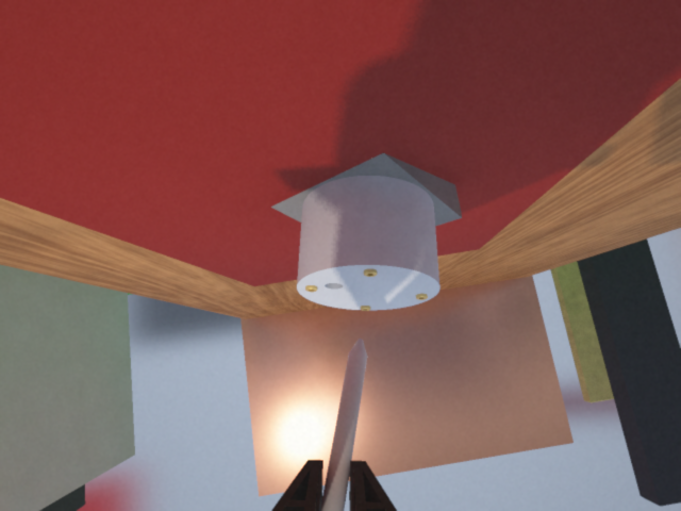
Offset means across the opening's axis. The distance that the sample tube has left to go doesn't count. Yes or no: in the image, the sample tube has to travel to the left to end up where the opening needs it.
Yes

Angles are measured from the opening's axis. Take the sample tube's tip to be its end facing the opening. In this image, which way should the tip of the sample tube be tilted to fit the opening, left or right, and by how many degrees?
Left, 8.9 degrees

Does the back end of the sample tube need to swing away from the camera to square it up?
Yes

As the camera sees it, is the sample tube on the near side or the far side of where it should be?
the near side

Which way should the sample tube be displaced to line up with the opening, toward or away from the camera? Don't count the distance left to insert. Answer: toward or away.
away

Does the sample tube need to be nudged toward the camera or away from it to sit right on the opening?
Away from it
